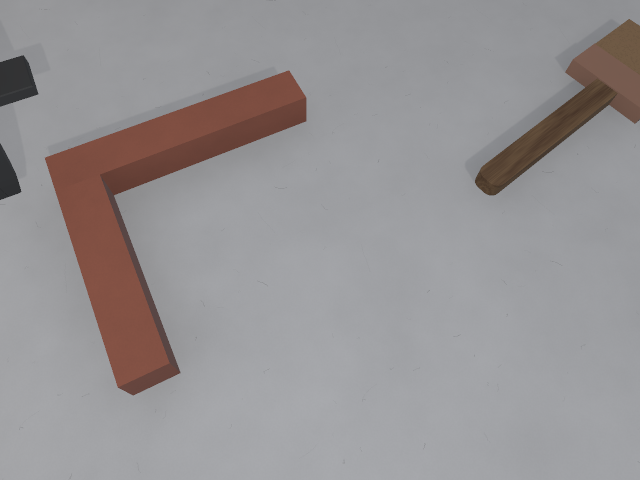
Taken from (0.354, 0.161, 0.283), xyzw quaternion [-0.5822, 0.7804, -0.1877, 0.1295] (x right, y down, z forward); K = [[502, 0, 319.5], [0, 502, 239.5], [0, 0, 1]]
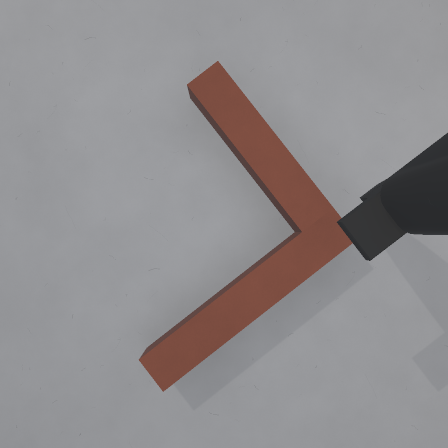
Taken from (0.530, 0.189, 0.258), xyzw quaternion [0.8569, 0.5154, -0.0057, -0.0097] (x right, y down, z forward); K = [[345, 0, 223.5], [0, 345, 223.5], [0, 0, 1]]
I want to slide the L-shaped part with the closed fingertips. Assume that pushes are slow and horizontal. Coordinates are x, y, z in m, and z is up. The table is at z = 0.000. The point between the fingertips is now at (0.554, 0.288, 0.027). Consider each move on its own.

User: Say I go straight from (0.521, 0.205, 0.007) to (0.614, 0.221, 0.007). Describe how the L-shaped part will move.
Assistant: It slides along with almost no turn.

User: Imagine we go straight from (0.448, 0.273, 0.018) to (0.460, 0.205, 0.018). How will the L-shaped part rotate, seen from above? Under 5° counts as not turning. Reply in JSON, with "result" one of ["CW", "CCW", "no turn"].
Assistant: {"result": "CCW"}

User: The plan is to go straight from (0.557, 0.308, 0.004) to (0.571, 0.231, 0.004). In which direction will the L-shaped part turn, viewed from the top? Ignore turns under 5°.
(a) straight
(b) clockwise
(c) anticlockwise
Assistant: b

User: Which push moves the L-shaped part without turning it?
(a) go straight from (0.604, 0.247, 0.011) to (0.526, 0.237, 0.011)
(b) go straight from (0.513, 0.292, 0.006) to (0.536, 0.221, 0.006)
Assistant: (b)

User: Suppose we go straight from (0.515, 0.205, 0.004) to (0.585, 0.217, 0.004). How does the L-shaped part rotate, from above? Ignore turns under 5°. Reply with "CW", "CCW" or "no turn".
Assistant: no turn

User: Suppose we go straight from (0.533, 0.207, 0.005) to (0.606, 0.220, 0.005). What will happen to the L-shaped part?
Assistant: It slides along with almost no turn.

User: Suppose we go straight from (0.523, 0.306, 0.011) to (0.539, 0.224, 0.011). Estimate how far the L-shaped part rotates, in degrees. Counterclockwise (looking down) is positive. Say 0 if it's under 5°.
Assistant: 0

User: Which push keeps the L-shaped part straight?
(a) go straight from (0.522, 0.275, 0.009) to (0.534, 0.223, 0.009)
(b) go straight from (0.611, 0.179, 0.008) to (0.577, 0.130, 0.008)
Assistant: (a)

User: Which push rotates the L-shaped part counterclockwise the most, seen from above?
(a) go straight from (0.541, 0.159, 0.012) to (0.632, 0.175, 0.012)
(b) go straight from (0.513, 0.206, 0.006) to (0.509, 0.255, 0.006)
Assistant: (a)

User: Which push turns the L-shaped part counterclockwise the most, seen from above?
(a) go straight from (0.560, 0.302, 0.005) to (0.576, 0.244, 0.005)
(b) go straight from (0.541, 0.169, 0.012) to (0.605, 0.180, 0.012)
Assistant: (b)
